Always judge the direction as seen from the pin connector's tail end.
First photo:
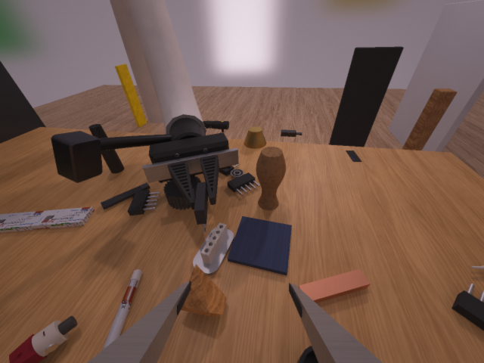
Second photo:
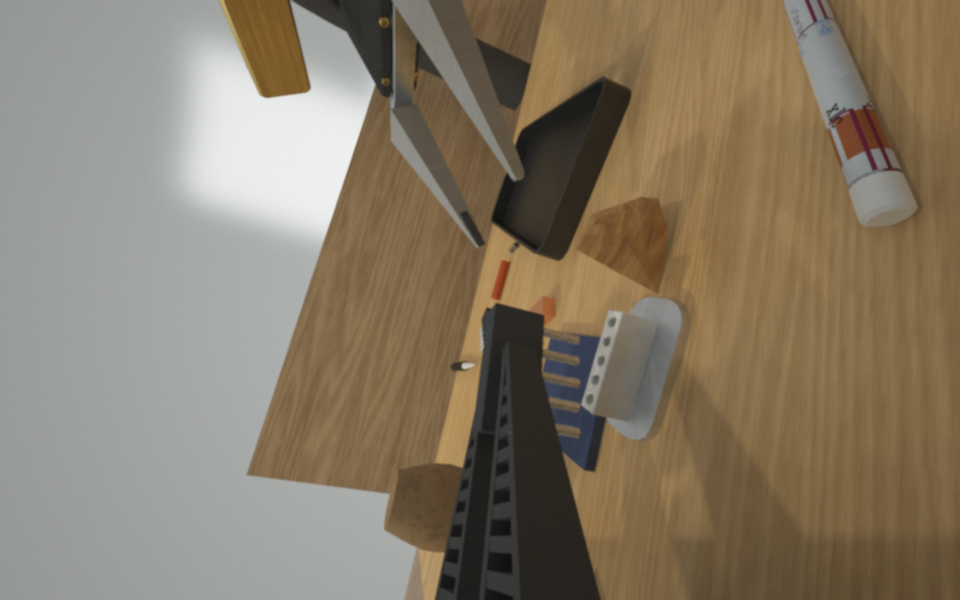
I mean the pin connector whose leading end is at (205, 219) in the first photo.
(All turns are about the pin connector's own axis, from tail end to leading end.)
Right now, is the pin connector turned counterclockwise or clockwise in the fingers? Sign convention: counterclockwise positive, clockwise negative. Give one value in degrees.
-12
